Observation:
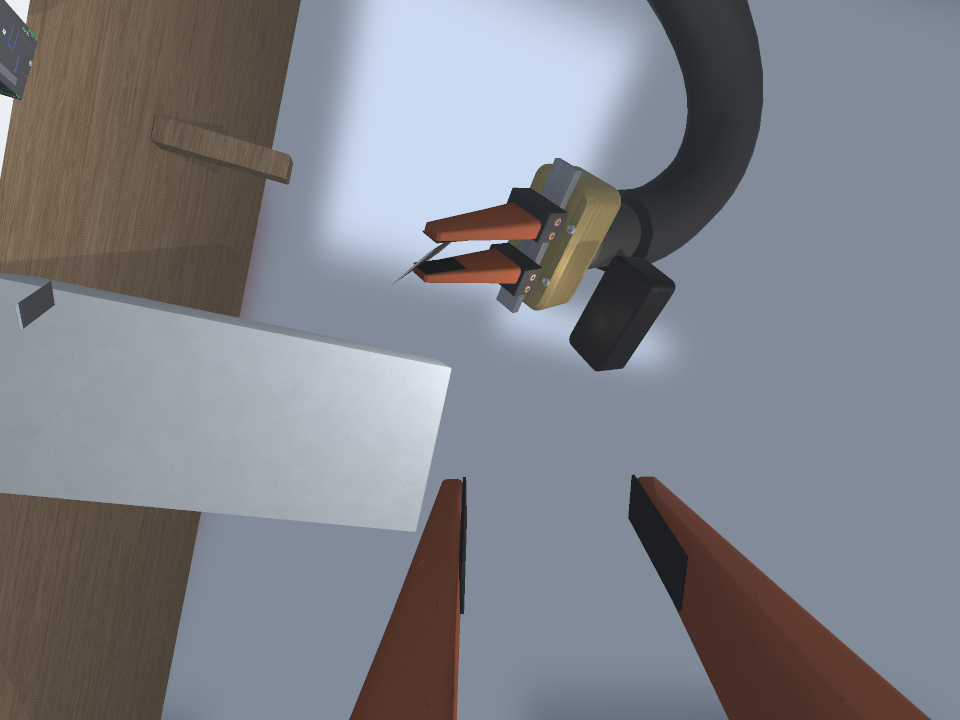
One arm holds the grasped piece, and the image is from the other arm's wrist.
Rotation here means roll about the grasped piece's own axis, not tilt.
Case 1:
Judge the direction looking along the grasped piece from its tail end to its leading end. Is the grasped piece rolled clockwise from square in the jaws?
no
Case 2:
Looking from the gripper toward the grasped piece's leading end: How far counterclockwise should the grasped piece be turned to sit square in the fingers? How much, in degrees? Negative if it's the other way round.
-29
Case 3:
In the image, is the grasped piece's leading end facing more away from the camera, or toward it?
toward
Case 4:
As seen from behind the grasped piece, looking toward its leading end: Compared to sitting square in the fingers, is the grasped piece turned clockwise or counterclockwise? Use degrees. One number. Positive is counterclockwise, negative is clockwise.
29
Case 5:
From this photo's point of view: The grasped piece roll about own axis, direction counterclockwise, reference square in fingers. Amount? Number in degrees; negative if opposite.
-29
